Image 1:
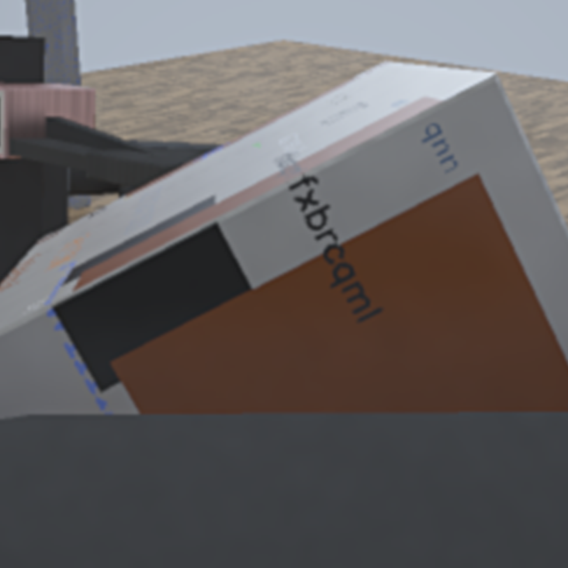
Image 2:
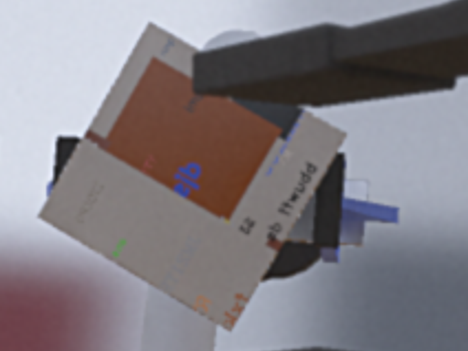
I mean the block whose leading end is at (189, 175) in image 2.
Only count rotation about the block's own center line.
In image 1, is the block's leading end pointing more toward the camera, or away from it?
away

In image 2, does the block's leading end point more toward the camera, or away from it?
toward

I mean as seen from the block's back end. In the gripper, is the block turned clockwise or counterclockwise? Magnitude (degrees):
counterclockwise, 26 degrees

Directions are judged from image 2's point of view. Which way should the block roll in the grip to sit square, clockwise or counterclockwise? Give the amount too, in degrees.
counterclockwise, 26 degrees
